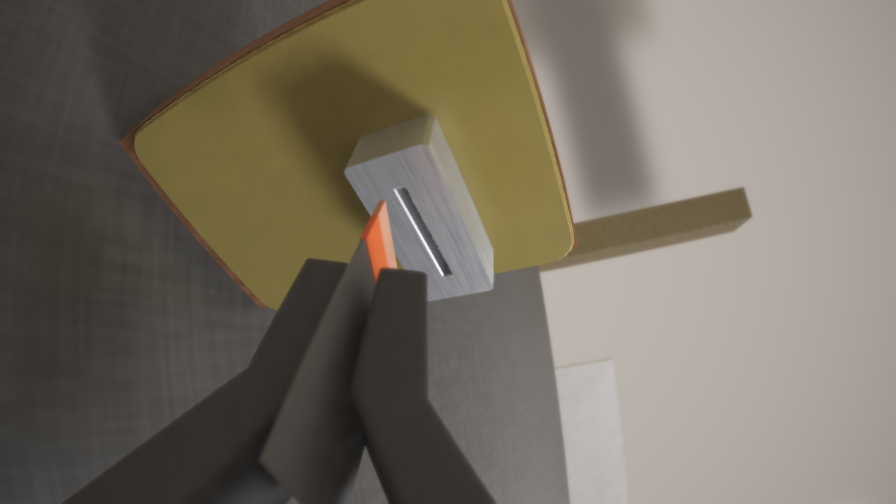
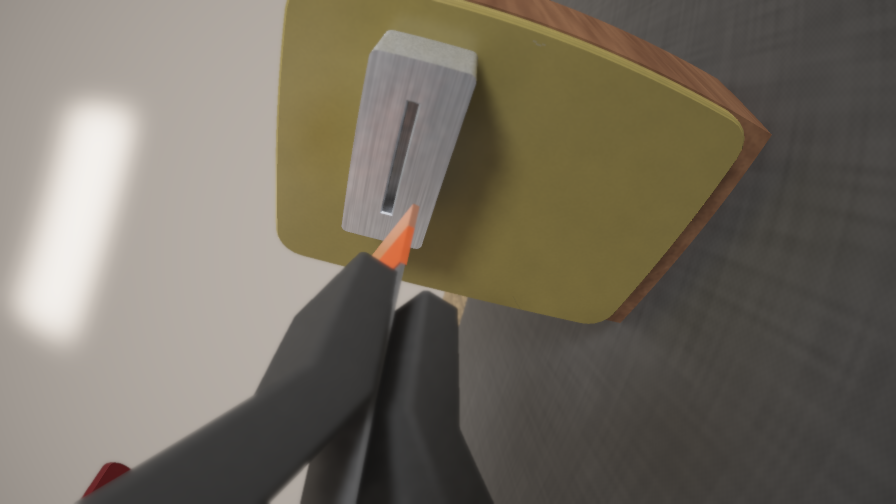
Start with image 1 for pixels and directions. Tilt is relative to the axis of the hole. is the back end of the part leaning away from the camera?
no
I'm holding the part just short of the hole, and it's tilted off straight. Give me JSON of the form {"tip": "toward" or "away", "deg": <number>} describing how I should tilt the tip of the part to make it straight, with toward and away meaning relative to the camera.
{"tip": "toward", "deg": 7}
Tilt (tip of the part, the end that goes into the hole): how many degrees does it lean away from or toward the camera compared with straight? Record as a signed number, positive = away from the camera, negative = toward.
7°
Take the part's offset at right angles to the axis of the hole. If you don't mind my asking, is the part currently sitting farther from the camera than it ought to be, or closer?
closer
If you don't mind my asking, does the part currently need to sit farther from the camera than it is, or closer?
farther
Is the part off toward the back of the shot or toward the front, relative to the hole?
Toward the front
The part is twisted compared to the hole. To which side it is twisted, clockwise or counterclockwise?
Clockwise
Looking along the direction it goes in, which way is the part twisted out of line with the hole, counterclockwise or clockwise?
It's twisted 16° clockwise out of line.
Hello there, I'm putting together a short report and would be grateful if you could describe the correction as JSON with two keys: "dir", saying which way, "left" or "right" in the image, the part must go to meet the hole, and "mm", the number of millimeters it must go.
{"dir": "right", "mm": 5}
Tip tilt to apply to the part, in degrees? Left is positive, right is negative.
+4°
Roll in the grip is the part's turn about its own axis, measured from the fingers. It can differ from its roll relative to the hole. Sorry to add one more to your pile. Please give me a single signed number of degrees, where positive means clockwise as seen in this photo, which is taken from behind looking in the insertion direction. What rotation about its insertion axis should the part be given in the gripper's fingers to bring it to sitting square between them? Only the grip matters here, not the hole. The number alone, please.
9
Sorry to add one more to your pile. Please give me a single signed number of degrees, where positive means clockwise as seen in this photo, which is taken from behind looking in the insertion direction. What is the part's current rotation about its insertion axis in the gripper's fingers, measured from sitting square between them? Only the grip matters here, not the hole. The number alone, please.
-9
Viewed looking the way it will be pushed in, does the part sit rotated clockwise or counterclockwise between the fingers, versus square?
counterclockwise
